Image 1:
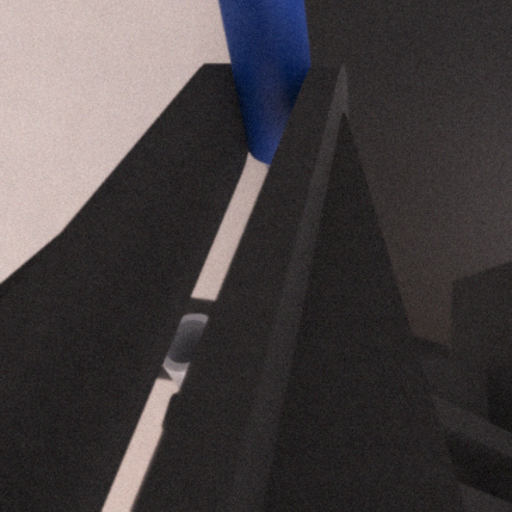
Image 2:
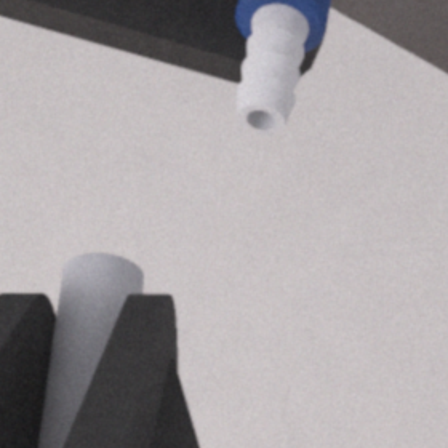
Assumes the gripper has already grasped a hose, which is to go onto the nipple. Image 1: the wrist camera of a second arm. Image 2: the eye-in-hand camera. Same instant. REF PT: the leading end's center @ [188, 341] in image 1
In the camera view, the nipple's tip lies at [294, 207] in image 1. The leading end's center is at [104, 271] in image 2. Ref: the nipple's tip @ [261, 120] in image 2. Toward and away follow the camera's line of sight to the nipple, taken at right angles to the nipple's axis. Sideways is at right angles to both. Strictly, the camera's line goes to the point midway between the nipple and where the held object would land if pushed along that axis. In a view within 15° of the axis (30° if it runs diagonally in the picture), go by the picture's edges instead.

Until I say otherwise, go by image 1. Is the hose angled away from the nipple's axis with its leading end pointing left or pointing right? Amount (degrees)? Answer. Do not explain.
3.6 degrees left
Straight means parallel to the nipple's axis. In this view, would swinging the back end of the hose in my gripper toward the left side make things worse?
No
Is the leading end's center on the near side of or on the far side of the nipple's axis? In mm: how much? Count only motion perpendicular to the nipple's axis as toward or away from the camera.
9 mm to the near side
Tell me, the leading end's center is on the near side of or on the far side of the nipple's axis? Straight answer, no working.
Near side
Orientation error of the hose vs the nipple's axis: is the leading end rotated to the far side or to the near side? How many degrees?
7.5 degrees to the near side
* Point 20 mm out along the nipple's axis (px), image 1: [305, 278]
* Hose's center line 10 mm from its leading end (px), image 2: [95, 344]
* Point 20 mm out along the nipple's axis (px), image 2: [231, 268]
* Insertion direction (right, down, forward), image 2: [0.14, -0.87, 0.47]
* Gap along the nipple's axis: 14 mm
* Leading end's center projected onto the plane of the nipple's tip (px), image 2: [129, 179]
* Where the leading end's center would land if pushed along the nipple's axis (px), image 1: [169, 288]
